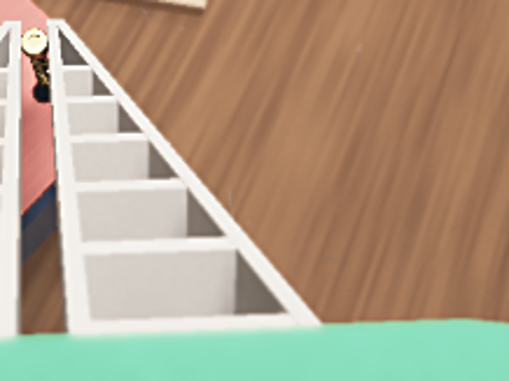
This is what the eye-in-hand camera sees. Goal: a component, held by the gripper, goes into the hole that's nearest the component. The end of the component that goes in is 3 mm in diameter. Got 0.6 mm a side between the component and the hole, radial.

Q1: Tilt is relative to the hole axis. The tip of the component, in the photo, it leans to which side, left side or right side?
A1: right
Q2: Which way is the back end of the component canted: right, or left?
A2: It's canted left.
